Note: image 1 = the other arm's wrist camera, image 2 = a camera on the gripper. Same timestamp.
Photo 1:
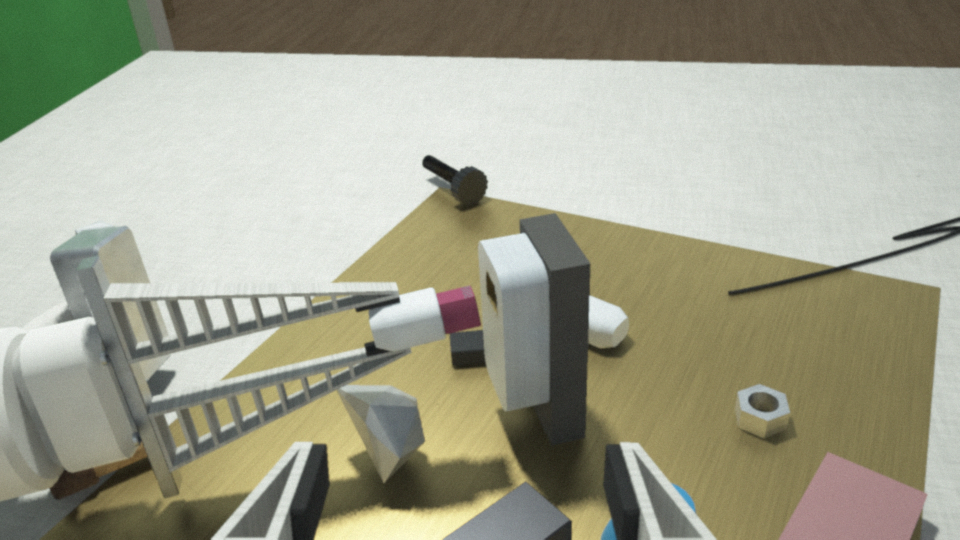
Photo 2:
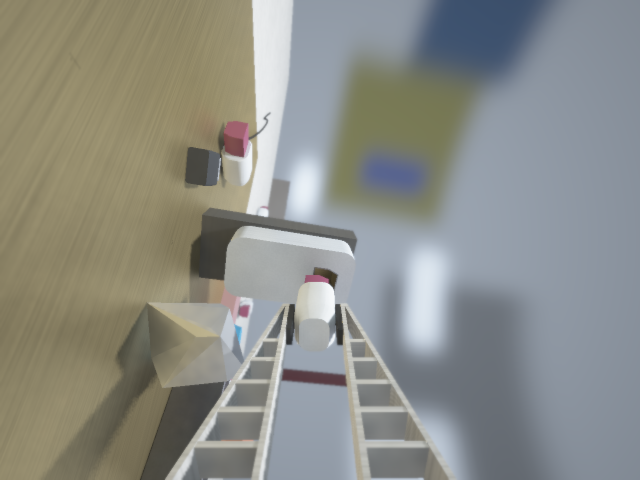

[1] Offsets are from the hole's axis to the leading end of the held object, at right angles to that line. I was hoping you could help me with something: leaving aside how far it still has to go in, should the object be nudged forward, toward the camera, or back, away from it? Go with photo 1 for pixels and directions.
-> forward
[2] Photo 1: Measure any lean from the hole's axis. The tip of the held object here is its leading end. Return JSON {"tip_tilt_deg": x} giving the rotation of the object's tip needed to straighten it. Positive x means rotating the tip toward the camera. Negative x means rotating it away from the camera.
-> {"tip_tilt_deg": -6}
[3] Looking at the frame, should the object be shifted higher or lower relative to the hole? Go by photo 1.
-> Higher
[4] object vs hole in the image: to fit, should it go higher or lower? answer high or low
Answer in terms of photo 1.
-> high
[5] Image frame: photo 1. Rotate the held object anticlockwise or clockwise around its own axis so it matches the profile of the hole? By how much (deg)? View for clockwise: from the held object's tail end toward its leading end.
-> 11° clockwise
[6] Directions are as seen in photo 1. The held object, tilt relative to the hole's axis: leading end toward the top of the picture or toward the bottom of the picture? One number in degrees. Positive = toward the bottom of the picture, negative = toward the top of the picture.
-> -3
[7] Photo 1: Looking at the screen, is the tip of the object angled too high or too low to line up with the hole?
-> Too high
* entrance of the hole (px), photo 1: (491, 291)
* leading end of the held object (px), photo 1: (475, 304)
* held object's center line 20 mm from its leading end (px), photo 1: (424, 316)
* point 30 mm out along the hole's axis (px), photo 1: (414, 306)
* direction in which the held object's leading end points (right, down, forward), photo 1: [0.97, -0.23, 0.09]
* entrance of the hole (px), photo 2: (324, 282)
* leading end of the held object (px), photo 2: (317, 288)
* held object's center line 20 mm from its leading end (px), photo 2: (315, 308)
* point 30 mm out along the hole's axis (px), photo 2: (329, 315)
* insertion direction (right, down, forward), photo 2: [-0.06, -0.37, 0.93]
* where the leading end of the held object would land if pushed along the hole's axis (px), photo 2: (316, 281)
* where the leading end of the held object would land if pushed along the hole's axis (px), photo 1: (492, 300)
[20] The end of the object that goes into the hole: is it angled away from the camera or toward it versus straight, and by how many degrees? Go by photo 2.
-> Away from the camera, 4°
